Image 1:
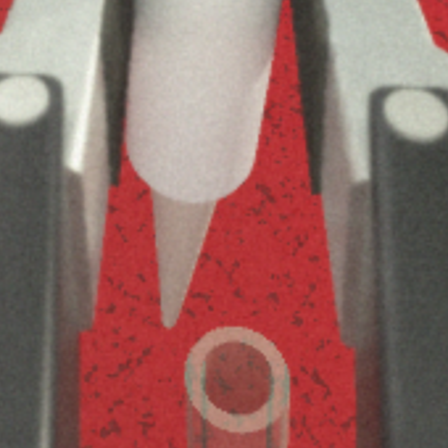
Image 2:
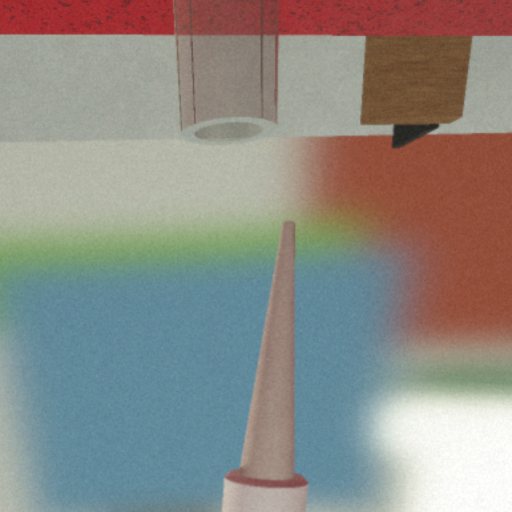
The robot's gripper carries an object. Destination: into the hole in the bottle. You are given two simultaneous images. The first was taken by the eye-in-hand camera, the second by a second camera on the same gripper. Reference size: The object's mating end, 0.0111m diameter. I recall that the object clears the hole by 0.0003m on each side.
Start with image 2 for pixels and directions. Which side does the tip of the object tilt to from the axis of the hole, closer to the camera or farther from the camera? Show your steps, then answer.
If it were straight, the object would be seen about 84° from end-on
It's seen about 75° from end-on
Its tail end leans 84 - 75 = 9° closer to the camera, so its tip points farther from the camera
Answer: Farther
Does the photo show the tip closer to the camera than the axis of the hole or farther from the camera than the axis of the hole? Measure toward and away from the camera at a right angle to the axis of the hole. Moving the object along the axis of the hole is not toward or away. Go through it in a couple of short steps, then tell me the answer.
Image 2: tip at (288, 222), hole at (228, 132)
Image 1: tip at (169, 320), hole at (237, 377)
Let g be the gap along the axis, d the offset away from image 2's camera, and s the offset to the right in image 2
s ≈ 10.6 mm
In image 2 it looks 13.9 mm out along the axis: 0.97 g + 0.22 d - 0.01 s = 13.9
In image 1 it looks 6.6 mm out along the axis: 0.54 g + 0.84 d - 0.04 s = 6.6
Solving: g = 14.7 mm, d = -1.1 mm
Answer: Closer
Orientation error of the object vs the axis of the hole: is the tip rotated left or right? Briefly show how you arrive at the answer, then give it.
Tip at (288, 222)
50 mm back along its center line: (264, 492)
If it were straight, that would be at (283, 481)
The difference has a component of 19.8 px left
At about 4.76 px/mm, that's 19.8 / 4.76 = 4.2 mm
Its tail end leans asin(4.2 / 50) = 5° that way, so its tip points right
Answer: Right
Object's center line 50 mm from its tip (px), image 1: (191, 127)
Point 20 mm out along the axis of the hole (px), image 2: (231, 259)
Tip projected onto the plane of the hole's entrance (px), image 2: (290, 125)
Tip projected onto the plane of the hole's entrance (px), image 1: (171, 380)
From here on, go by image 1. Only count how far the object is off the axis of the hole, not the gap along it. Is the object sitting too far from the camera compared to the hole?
No
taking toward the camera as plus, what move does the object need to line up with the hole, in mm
-1.0 mm
